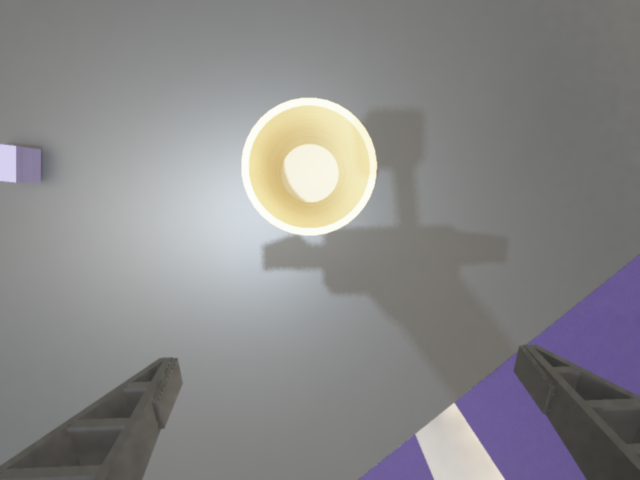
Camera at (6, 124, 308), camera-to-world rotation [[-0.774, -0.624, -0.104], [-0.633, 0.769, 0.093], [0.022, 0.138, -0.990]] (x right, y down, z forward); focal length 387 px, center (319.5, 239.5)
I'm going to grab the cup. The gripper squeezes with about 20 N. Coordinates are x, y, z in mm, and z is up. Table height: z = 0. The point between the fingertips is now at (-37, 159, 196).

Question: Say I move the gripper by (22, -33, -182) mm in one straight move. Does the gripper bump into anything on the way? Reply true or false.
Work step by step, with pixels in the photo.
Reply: Path of the gripper's tip: (349, 364) to (331, 205)
Height above the table: 196 mm to 14 mm
After 158 mm, the body of the gripper hits the cup at (315, 234).
Answer: true

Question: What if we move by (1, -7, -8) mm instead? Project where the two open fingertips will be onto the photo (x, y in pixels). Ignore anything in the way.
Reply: (199, 341) and (515, 330)

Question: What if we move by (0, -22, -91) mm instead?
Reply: (263, 258) and (455, 252)
